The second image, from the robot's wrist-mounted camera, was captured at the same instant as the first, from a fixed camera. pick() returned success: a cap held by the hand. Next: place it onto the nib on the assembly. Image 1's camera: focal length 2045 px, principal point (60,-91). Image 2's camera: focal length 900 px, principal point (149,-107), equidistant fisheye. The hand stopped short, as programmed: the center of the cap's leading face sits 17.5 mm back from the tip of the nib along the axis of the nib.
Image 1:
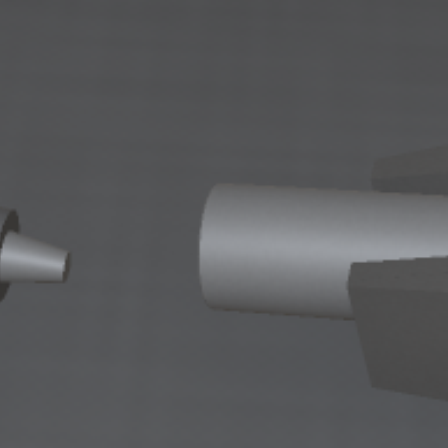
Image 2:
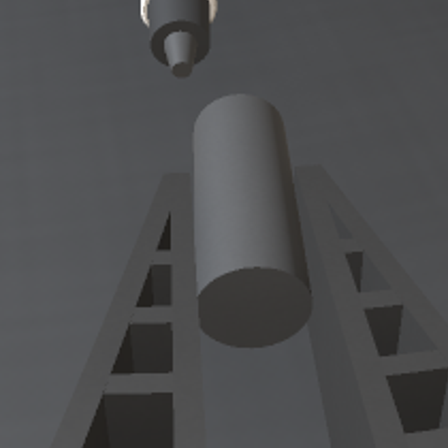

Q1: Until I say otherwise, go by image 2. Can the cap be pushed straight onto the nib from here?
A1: Not yet. Tilt the cap's rear end 9.4 degrees further from the camera, pivoting on its leading end. Shift the cap 9.7 mm to the left and 1.4 mm nearer to the camera. Then push it straight on.
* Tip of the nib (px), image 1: (67,267)
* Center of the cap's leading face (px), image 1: (214,245)
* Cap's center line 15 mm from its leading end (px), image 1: (326,253)
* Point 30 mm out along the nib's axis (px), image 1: (296,307)
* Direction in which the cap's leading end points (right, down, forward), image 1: [-0.94, -0.01, 0.34]
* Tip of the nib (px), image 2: (181,70)
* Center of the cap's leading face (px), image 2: (239,131)
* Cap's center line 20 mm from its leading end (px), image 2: (244,199)
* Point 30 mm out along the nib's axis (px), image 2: (187,180)
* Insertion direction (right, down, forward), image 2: [0.00, -0.47, 0.88]
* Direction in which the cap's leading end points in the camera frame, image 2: [0.04, -0.32, 0.95]
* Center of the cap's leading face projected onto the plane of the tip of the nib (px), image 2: (231,71)
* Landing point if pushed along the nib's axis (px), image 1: (86,224)
